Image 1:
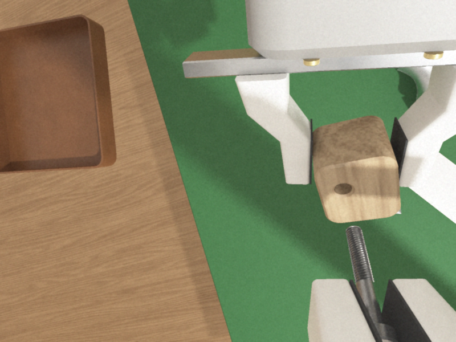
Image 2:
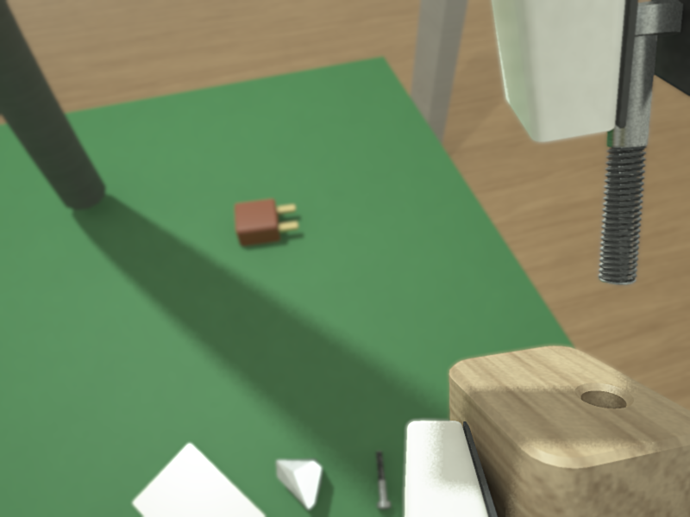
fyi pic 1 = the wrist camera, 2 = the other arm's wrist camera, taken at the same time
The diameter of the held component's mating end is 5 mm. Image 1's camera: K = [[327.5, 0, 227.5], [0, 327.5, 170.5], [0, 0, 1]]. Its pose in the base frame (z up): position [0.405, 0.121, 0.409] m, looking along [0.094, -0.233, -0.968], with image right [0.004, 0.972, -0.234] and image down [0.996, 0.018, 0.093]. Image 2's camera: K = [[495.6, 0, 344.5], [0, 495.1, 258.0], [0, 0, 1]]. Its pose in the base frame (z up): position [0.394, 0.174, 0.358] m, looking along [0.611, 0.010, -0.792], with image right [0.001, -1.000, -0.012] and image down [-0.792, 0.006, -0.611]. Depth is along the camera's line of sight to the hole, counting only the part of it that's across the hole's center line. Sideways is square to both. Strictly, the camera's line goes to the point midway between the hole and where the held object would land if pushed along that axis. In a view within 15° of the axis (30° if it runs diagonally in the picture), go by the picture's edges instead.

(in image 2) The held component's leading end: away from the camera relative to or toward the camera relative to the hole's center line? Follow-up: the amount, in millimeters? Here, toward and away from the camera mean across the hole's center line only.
toward, 3 mm
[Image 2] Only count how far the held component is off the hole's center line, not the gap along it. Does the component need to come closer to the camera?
No.
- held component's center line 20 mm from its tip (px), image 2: (627, 135)
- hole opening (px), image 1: (343, 190)
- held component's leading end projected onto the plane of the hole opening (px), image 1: (345, 185)
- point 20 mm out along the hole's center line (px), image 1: (350, 236)
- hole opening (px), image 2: (603, 395)
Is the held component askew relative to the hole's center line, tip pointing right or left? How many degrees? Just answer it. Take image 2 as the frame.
left, 1°
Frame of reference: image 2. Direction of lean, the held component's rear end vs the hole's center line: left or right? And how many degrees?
right, 1°
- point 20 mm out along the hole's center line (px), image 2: (610, 271)
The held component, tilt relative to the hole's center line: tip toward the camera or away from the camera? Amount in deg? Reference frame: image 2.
away, 4°
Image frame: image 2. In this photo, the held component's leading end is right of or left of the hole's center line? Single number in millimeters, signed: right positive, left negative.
1
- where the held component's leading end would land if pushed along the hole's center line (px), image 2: (609, 405)
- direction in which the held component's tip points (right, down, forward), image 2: [0.08, 0.96, 0.28]
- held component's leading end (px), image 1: (353, 230)
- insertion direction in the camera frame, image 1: [0.13, -0.71, 0.70]
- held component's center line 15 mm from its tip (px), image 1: (362, 271)
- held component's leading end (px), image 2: (616, 280)
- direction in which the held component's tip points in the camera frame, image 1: [0.11, -0.66, 0.74]
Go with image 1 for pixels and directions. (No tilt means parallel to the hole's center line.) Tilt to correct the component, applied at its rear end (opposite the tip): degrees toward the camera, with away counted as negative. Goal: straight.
-3°
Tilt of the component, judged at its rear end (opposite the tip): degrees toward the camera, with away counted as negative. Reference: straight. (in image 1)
3°
